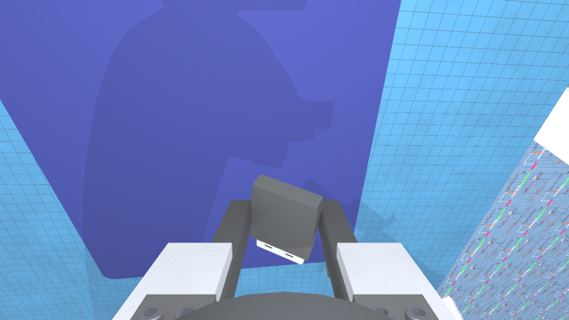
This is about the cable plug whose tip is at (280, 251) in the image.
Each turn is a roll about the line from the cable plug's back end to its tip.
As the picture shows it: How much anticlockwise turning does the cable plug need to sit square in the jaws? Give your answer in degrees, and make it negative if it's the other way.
+23.5

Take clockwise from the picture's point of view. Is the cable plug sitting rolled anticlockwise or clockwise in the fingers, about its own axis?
Clockwise
